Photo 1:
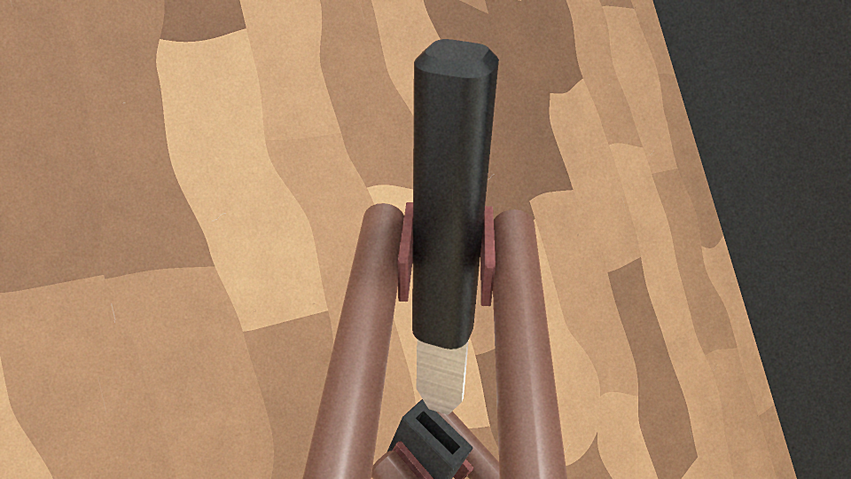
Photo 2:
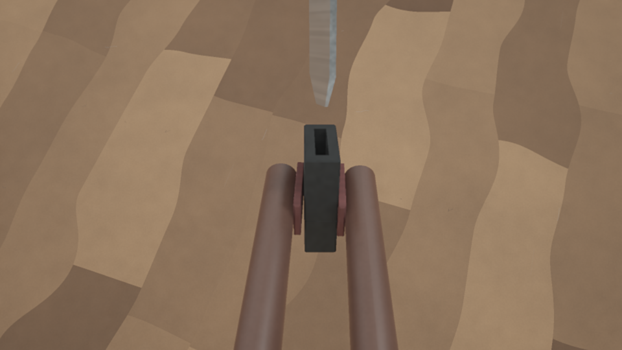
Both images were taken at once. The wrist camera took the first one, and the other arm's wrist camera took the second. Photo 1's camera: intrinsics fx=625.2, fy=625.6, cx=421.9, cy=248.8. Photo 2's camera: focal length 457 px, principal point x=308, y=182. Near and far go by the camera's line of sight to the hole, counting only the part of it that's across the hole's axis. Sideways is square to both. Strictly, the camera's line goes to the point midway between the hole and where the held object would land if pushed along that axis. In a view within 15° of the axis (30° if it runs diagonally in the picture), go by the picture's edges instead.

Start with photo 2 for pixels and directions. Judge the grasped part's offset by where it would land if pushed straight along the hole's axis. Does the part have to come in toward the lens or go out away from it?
in
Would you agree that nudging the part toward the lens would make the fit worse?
No
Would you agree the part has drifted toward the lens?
No
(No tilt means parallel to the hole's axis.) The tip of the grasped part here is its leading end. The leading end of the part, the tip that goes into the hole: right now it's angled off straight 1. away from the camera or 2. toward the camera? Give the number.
2
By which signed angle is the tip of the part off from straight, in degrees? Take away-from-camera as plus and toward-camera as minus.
-16°
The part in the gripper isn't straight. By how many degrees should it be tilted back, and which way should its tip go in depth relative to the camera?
16°, tip away from the camera
